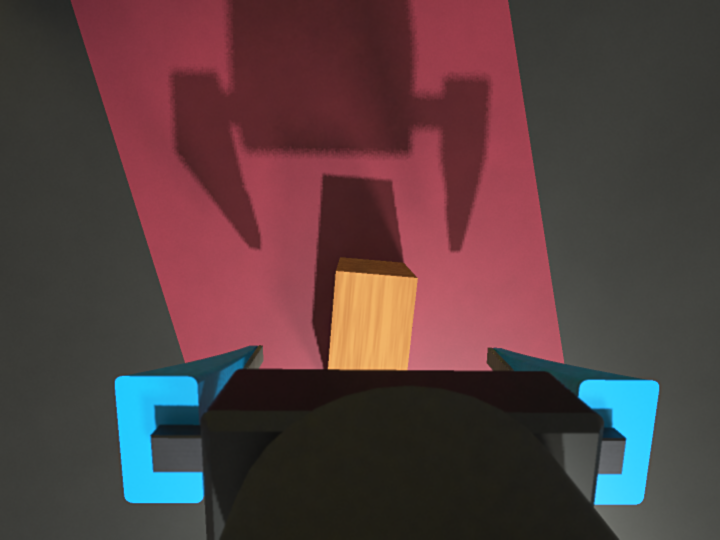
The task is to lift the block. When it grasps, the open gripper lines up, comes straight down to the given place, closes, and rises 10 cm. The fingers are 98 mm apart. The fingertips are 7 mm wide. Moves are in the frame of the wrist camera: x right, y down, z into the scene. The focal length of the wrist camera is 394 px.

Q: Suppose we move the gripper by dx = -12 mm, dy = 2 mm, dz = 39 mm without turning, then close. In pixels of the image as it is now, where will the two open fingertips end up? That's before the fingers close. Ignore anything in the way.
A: (259, 341) and (441, 343)

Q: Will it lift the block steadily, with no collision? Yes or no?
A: Yes

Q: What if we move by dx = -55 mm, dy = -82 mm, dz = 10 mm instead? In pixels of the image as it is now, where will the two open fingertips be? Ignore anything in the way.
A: (149, 170) and (361, 174)

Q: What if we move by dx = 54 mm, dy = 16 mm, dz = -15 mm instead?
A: (390, 401) and (633, 402)

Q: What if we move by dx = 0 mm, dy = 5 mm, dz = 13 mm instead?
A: (270, 358) and (478, 360)

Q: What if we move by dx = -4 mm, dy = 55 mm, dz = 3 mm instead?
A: (256, 476) and (476, 477)

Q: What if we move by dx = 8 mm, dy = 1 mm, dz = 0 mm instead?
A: (282, 356) and (505, 358)

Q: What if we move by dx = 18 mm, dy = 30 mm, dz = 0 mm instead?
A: (304, 420) and (526, 422)
